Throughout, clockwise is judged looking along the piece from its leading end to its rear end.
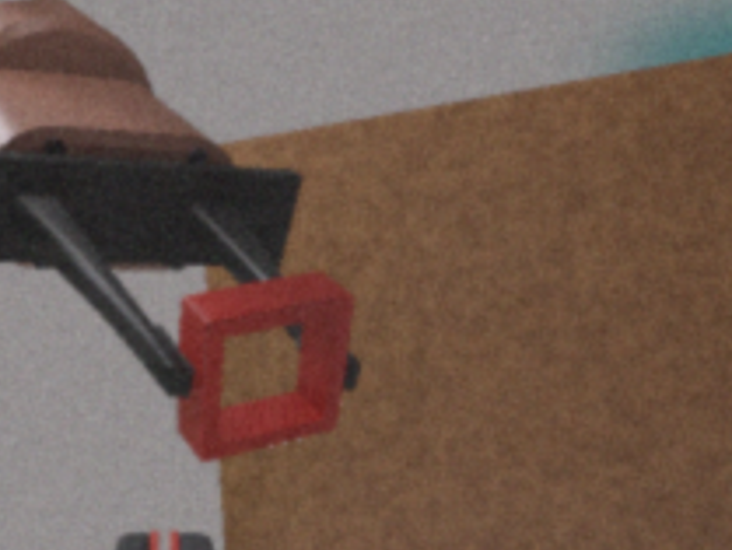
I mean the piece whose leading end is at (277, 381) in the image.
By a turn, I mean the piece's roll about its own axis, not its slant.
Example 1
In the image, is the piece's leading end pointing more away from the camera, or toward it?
Toward

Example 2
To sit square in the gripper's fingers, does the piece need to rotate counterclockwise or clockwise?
Clockwise
